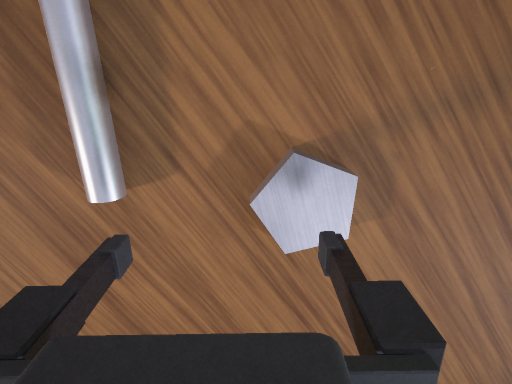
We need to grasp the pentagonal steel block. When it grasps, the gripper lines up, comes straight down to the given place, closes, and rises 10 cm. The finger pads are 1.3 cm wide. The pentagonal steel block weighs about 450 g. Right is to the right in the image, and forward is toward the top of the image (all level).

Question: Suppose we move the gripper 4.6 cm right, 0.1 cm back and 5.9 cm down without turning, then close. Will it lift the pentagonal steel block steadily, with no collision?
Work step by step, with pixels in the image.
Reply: Open fingertips: (230, 206) and (368, 203)
Their height above the table: 0.8 cm
Way in: clear.
The fingers overlap it by 0.8 cm from their tips.
Width at the pads: 6.8 cm
Once gripped, the pads press on it head-on.
Weight: about 450 g
Center of mass: (305, 202), 0.3 cm horizontally from the middle of where it's gripped
The pads can hold that.
Answer: Yes.
